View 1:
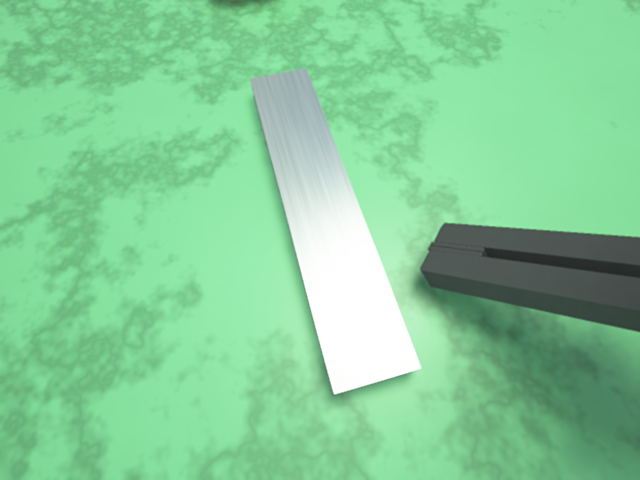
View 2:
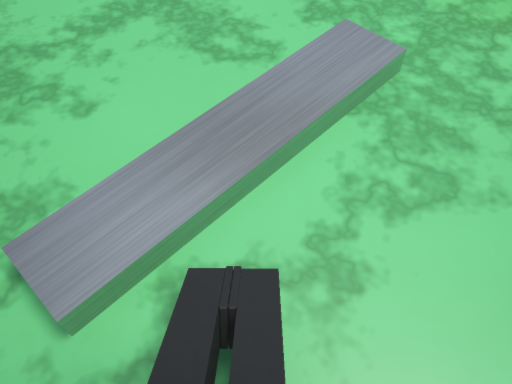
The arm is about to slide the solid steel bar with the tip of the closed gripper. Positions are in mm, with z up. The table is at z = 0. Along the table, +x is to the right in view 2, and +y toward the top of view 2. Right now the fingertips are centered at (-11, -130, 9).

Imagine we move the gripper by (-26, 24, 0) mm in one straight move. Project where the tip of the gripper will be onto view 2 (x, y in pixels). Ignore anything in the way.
(165, 222)

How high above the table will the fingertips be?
9 mm

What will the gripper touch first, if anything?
The solid steel bar
